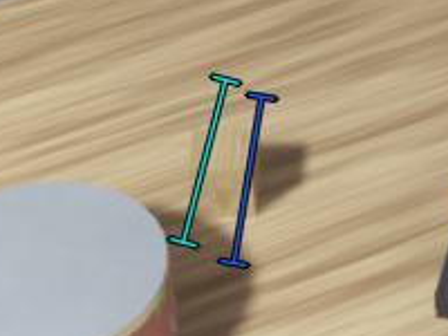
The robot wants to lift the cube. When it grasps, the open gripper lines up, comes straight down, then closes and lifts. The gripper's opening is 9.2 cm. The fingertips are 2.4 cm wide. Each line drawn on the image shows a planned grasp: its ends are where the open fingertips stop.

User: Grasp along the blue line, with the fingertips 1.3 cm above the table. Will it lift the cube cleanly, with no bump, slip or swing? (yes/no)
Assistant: yes
